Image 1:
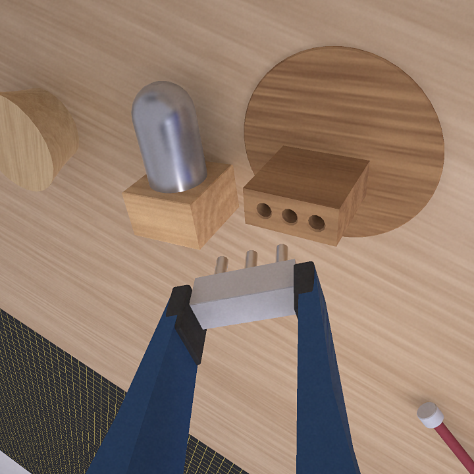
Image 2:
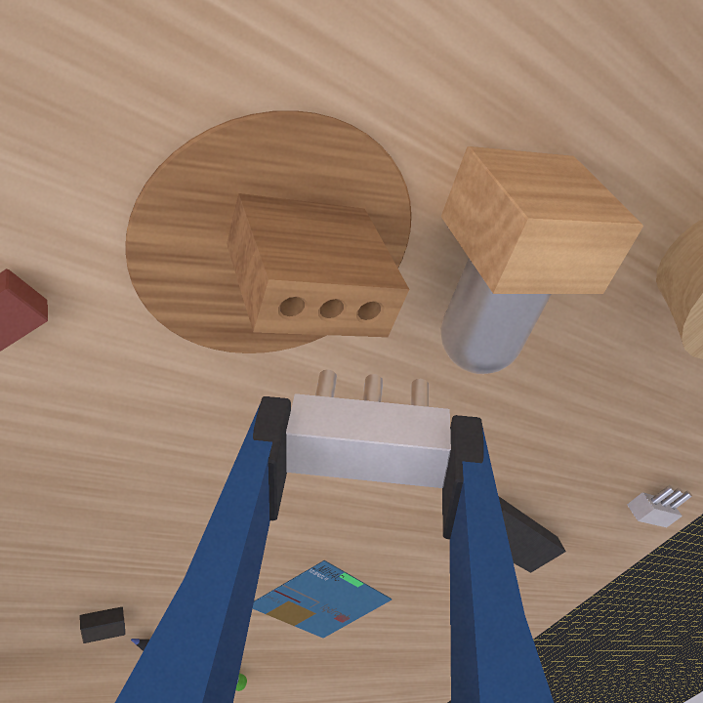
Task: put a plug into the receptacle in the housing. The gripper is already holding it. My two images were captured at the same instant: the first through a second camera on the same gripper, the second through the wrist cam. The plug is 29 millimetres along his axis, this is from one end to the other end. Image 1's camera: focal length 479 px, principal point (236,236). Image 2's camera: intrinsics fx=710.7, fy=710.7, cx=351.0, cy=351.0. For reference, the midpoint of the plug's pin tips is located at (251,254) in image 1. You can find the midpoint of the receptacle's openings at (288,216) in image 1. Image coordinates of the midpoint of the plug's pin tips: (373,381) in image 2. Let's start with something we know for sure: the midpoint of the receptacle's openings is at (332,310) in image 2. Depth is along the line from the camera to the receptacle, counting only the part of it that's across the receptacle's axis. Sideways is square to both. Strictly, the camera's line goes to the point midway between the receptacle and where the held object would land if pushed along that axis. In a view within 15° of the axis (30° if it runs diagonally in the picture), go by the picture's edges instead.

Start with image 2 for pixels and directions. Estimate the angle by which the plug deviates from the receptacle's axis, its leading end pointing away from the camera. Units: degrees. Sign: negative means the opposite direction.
14
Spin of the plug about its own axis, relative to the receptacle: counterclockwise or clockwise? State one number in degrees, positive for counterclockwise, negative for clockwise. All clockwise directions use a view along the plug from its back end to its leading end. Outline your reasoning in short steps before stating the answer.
Across its leading end, its midline runs from (319,375) to (428,386)
Matched to the receptacle, that would run from (321,365) to (424,396)
So it's rolled about 15° counterclockwise
Answer: 15
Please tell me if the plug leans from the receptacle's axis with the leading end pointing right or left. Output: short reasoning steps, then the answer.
Leading end at (373,381)
20 mm back along its center line: (368,435)
If it were straight, that would be at (399,439)
The difference has a component of 26.6 px left
At about 4.17 px/mm, that's 26.6 / 4.17 = 6.4 mm
Its back end leans asin(6.4 / 20) = 19° that way, so its leading end points right
Answer: right
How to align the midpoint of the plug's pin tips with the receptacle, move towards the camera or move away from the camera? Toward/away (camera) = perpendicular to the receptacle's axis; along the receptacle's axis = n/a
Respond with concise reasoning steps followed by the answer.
Image 2: leading end at (373,381), receptacle at (332,310)
Image 1: leading end at (251,254), receptacle at (288,216)
Let g be the gap along the axis, d the offset away from image 2's camera, and s the offset to the right in image 2
s ≈ 2.7 mm
In image 2 it looks 21.0 mm out along the axis: 0.7 g + 0.72 d - 0.01 s = 21.0
In image 1 it looks 20.1 mm out along the axis: 0.66 g - 0.32 d + 0.68 s = 20.1
Solving: g = 28.4 mm, d = 1.6 mm
Answer: towards
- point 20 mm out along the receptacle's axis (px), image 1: (268,243)
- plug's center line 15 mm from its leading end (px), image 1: (249,281)
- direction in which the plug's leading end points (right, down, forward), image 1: [0.09, -0.61, 0.79]
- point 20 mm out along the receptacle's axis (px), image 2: (353,358)
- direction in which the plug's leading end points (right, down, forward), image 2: [0.09, -0.61, 0.79]
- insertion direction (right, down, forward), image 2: [-0.29, -0.68, 0.67]
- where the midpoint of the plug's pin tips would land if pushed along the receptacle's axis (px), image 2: (342,310)
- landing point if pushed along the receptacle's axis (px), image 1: (282,215)
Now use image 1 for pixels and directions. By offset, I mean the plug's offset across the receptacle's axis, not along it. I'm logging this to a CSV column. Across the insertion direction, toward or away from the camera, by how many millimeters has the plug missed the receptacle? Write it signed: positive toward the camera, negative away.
-1.8
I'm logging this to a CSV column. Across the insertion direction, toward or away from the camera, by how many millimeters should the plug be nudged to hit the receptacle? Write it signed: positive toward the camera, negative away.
1.8
